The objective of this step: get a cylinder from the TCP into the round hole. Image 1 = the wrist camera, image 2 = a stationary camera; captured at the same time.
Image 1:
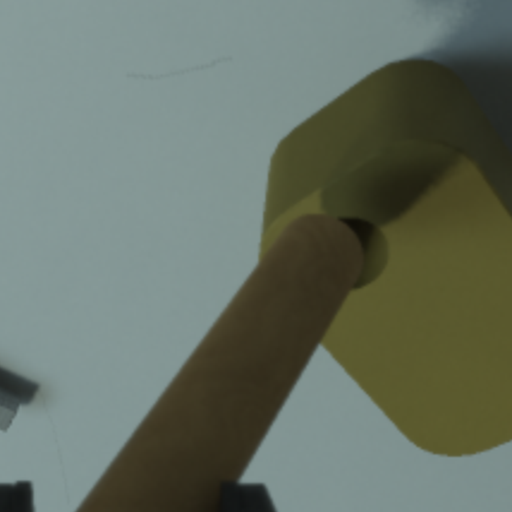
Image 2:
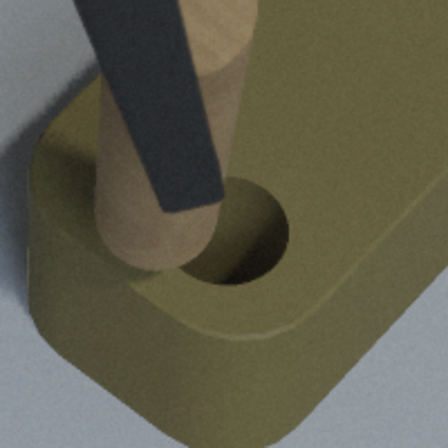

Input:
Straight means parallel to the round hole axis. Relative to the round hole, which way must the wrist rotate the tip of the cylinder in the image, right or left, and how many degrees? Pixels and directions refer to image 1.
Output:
Left, 16.8 degrees
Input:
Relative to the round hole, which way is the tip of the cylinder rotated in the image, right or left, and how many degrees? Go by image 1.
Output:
Right, 16.8 degrees
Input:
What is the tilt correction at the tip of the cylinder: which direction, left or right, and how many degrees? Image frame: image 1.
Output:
Left, 16.8°
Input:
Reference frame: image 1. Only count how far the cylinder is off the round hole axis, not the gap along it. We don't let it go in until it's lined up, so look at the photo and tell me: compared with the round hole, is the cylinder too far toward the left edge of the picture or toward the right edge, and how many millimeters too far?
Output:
Toward the left edge, 4 mm
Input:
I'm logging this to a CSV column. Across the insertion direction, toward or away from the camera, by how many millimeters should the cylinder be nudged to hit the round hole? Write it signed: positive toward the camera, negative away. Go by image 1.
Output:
-10
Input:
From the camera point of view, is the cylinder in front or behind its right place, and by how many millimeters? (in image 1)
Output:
In front, 10 mm
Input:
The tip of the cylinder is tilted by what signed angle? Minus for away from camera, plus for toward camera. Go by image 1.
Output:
-5.1°
